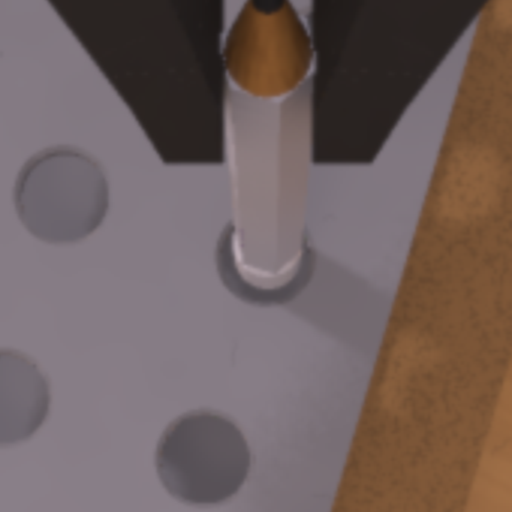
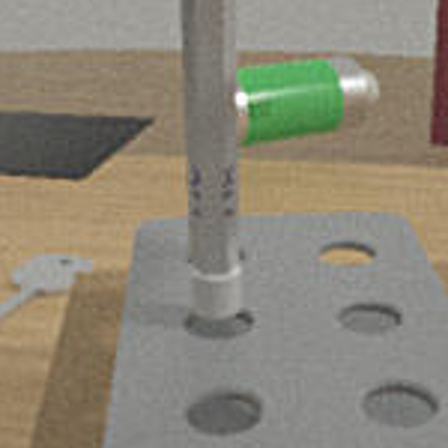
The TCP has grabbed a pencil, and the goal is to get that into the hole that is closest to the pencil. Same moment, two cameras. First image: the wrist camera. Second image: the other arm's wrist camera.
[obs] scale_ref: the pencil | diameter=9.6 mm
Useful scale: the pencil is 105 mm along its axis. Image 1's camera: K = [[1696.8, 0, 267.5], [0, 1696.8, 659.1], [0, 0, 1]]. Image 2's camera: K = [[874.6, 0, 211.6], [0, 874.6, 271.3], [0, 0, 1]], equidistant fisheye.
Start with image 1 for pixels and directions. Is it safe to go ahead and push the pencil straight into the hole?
Yes. It's lined up and straight, so guide it straight in.
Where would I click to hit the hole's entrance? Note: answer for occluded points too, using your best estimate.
[265, 256]
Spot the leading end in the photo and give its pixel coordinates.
[268, 256]
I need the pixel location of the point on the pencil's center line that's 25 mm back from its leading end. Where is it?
[268, 214]
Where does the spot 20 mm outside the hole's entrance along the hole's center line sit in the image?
[265, 223]
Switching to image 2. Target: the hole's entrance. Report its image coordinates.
[218, 320]
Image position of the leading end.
[216, 311]
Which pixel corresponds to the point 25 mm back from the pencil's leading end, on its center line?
[213, 195]
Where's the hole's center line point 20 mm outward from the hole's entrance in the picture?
[216, 229]
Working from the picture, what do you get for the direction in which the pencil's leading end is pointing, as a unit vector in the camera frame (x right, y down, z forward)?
[0.02, 0.89, 0.45]
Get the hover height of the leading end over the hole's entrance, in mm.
1.9
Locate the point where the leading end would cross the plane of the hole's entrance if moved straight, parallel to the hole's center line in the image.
[216, 320]
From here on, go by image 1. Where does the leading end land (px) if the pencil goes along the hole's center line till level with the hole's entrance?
[268, 259]
